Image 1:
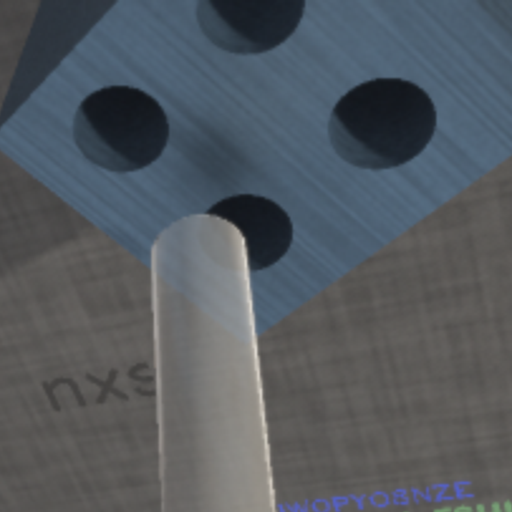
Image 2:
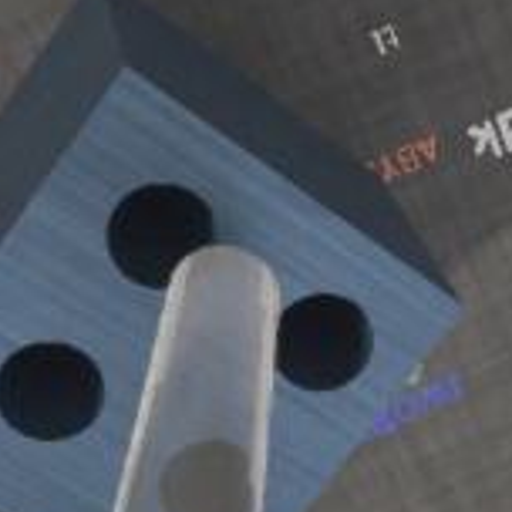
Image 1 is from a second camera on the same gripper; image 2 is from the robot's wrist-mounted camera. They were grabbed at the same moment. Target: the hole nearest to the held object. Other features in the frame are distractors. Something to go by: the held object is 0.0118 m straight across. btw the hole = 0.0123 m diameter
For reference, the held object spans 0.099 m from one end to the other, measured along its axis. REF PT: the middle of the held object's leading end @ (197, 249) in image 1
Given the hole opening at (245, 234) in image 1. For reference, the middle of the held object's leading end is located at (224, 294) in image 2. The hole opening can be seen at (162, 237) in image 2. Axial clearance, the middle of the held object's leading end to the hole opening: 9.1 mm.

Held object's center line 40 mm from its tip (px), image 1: (215, 481)
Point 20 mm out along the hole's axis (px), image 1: (228, 333)
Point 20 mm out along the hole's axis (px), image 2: (179, 300)
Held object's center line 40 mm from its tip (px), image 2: (198, 454)
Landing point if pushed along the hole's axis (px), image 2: (215, 266)
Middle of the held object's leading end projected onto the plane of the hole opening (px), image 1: (205, 206)

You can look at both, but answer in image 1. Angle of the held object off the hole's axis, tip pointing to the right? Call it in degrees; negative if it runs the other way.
-10

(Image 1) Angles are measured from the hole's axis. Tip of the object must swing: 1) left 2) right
2

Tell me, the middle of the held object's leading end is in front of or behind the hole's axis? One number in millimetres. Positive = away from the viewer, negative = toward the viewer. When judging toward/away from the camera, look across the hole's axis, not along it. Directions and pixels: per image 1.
-4

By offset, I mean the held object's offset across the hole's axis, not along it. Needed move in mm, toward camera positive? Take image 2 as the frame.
5 mm

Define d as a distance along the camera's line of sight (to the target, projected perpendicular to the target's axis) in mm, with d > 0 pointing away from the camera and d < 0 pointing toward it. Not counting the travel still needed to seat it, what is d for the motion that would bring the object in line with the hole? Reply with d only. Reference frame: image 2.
-5
